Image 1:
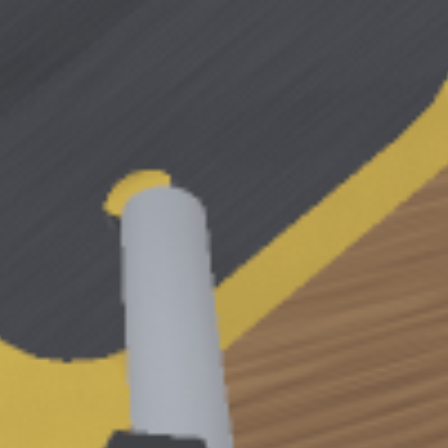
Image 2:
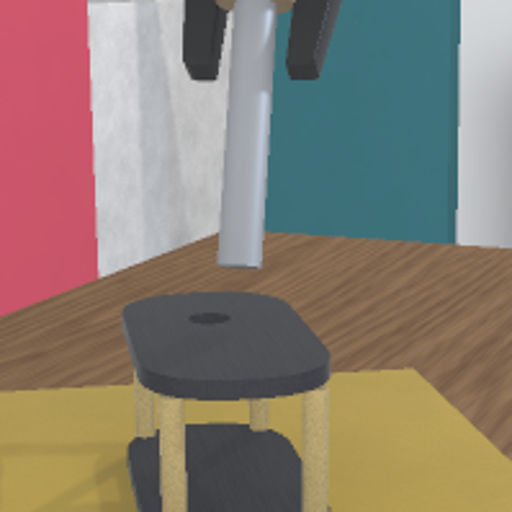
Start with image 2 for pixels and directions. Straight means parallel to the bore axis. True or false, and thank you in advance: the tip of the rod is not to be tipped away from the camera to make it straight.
False

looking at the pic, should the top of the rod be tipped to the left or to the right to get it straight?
left

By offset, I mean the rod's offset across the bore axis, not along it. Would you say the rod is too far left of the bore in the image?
No

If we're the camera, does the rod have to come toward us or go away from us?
away from us

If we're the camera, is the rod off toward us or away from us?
toward us

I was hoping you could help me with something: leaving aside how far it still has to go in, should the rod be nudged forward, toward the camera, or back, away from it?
back
